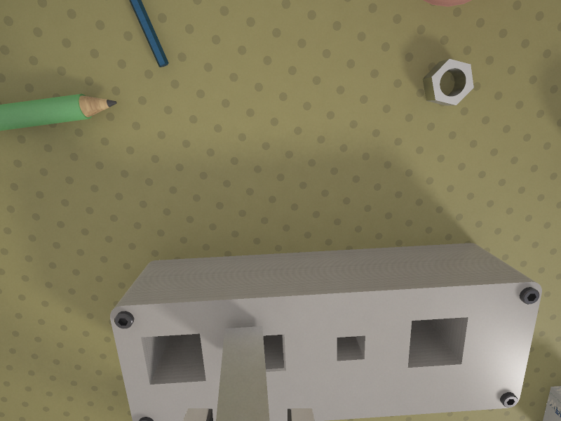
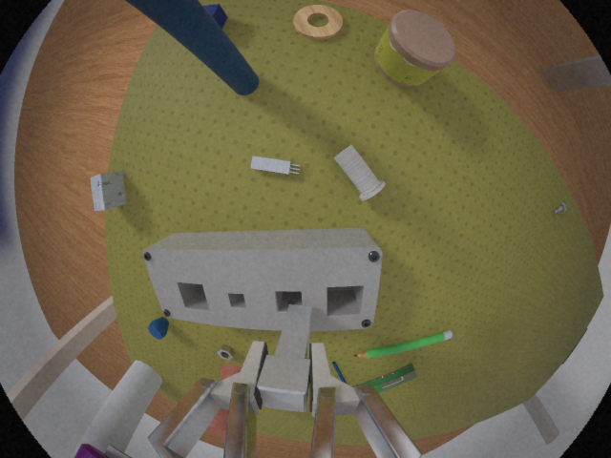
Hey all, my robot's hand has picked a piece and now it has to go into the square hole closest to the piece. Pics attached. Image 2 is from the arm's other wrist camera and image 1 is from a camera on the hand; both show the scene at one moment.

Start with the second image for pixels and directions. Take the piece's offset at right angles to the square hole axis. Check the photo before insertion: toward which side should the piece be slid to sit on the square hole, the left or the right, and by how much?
The left, 8.0 mm

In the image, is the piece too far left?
No

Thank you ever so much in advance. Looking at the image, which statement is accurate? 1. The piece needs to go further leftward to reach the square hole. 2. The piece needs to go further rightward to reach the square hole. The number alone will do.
1

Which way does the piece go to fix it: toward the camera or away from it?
Toward the camera, 6.2 mm.

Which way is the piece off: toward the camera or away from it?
Away from the camera, 6.2 mm.

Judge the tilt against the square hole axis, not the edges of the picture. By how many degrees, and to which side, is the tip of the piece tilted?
3.3° to the right
